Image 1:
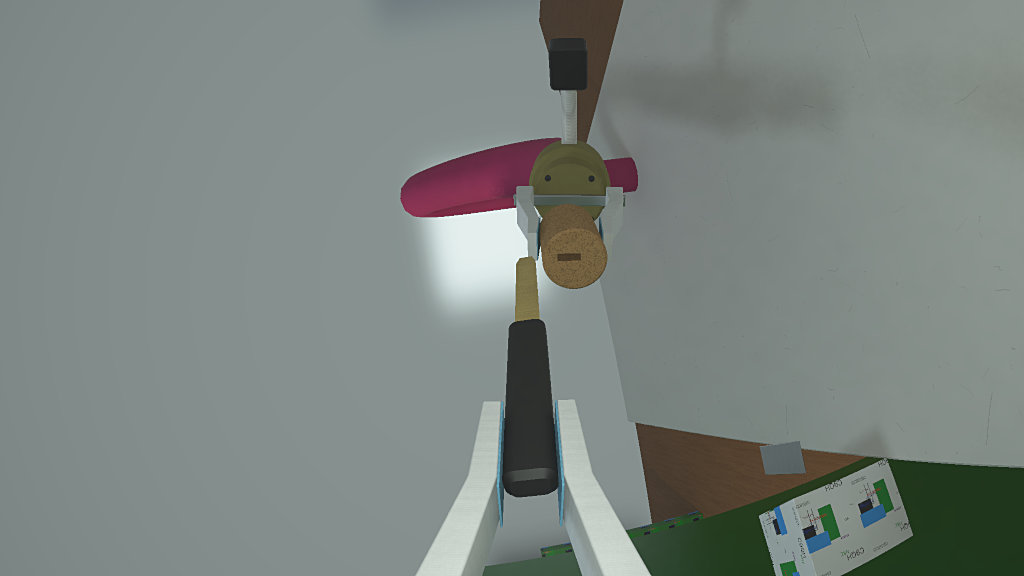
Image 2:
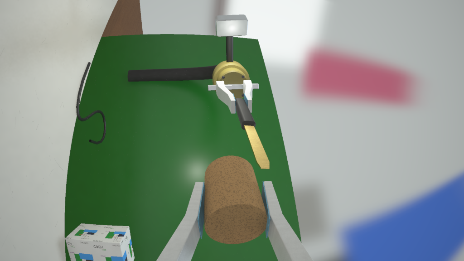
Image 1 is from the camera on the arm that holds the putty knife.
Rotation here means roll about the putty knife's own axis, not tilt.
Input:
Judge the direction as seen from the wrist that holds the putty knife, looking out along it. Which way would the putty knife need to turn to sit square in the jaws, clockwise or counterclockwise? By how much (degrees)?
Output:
clockwise, 7.8°

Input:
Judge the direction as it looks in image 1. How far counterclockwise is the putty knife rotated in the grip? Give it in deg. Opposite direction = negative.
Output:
7.8

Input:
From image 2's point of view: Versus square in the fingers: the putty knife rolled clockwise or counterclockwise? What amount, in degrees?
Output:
clockwise, 7.8°

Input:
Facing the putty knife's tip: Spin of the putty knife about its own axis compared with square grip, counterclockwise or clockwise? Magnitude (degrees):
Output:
clockwise, 7.8°
